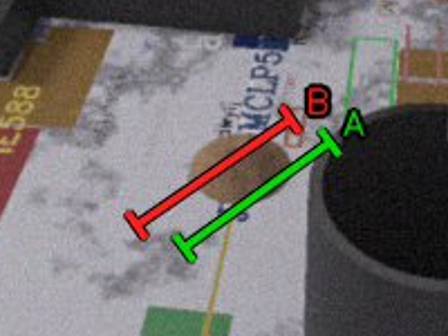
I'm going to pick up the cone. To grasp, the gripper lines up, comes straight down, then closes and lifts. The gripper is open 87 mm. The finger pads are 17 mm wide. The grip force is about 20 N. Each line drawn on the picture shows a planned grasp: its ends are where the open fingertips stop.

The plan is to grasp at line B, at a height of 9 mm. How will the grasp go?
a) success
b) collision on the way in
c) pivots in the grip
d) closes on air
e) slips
e
